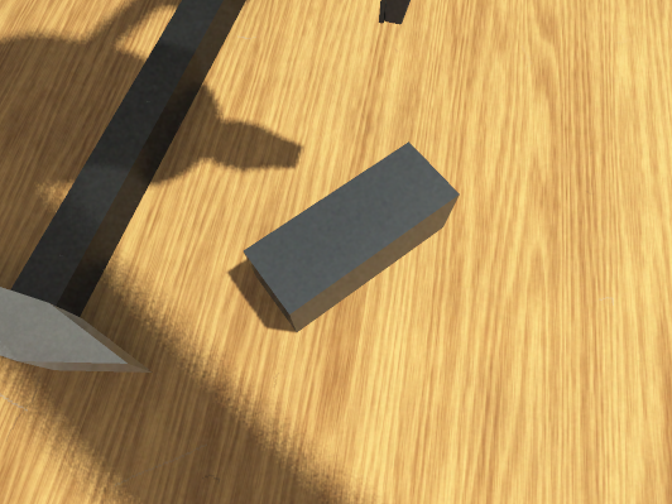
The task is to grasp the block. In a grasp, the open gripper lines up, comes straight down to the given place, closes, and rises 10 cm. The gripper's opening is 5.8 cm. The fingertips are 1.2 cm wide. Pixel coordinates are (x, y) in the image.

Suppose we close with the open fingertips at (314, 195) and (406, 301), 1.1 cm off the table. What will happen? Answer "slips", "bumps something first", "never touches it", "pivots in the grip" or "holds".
holds
